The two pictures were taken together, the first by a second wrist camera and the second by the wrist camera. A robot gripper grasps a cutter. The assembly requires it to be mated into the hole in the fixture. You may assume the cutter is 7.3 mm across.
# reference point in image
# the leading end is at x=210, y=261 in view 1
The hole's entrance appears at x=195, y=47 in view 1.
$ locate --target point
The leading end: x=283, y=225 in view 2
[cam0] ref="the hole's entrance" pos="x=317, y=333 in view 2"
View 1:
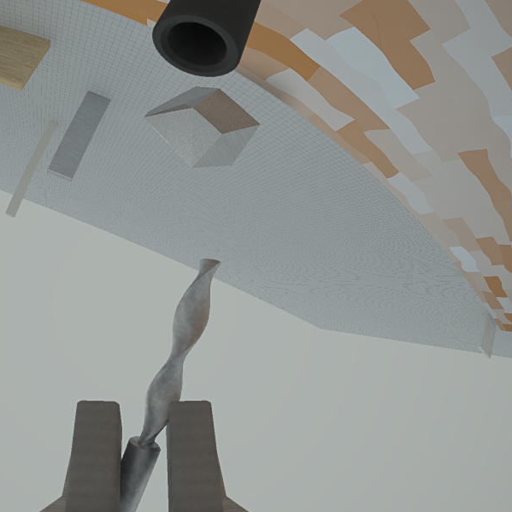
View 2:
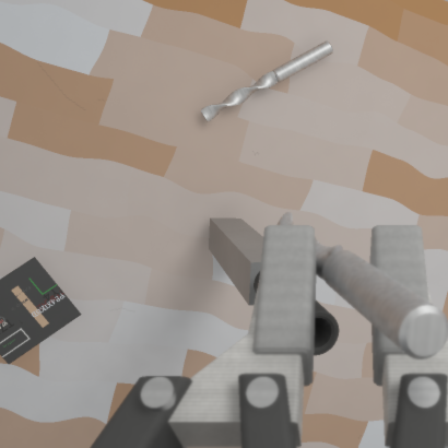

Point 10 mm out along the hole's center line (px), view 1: x=173, y=95
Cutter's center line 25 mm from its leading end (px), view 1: x=171, y=372
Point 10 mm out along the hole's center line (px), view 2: x=329, y=345
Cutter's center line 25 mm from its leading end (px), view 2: x=314, y=248
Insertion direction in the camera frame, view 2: [-0.34, -0.11, 0.93]
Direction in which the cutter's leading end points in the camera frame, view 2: [-0.33, -0.13, 0.93]
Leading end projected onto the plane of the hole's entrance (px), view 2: x=263, y=212
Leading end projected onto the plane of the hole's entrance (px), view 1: x=236, y=179
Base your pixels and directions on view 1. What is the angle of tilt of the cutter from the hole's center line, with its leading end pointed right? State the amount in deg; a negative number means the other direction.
-1
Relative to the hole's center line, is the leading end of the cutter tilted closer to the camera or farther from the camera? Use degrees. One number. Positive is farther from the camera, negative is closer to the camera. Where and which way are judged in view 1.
+1
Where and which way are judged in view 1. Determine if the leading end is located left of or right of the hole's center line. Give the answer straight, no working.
Right
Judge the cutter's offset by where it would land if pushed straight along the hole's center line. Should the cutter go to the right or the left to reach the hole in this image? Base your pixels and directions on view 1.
The left
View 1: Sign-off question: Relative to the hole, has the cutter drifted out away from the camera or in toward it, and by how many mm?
Out away from the camera, 36 mm
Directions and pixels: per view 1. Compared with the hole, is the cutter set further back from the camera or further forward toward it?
Further back
